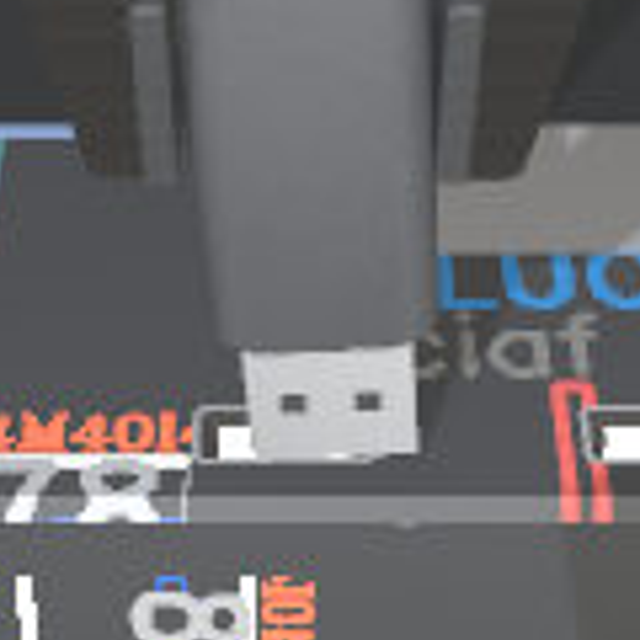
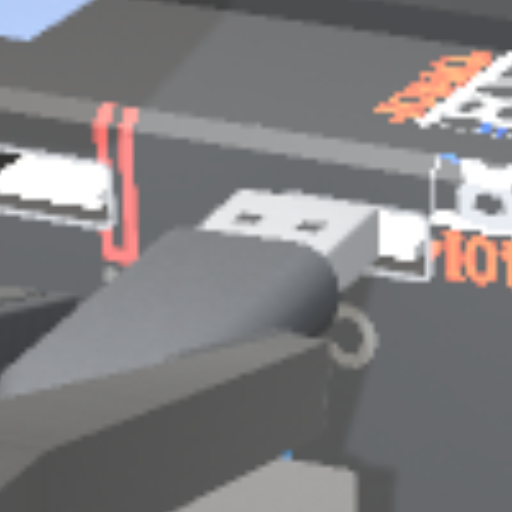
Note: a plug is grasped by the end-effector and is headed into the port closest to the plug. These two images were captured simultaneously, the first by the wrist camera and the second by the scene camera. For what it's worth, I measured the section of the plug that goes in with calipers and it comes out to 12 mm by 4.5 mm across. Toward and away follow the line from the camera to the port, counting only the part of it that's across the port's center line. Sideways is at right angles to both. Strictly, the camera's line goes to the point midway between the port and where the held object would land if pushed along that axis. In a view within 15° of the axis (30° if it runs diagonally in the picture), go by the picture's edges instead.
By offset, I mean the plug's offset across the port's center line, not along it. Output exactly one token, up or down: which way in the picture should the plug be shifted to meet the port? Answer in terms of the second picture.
down

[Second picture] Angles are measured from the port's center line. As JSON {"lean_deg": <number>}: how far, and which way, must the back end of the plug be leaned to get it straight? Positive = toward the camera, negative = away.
{"lean_deg": -3}

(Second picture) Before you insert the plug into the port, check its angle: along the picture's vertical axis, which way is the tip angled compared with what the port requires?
Up

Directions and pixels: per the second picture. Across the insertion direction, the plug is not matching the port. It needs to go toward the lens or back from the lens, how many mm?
Toward the lens, 2.3 mm.
